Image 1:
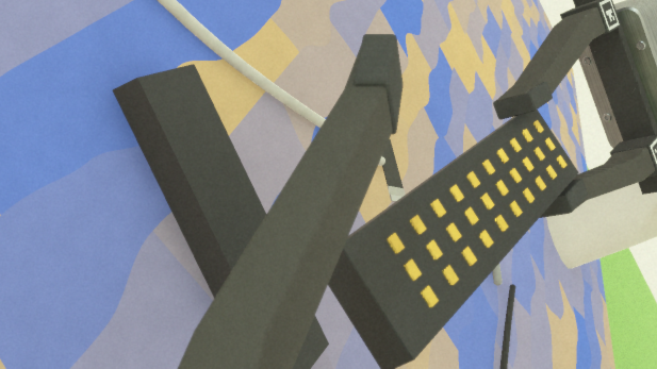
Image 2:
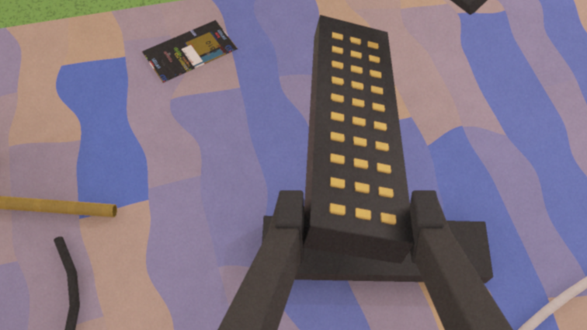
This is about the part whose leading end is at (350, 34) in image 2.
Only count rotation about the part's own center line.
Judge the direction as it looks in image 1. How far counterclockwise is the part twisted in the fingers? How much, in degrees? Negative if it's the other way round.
15
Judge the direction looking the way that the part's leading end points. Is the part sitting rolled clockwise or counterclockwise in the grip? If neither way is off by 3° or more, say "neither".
clockwise
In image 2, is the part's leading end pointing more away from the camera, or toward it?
away
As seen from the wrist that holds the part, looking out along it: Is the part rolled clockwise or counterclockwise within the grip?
clockwise
